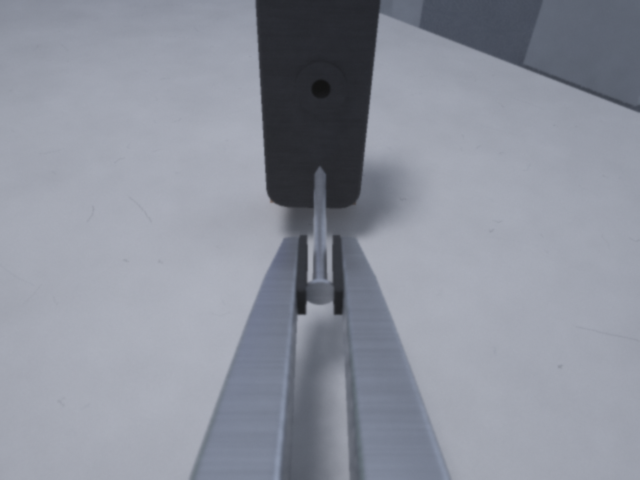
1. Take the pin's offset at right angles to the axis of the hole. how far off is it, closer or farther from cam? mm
farther, 29.3 mm
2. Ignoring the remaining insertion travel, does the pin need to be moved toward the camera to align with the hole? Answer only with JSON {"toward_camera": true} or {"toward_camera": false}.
{"toward_camera": true}
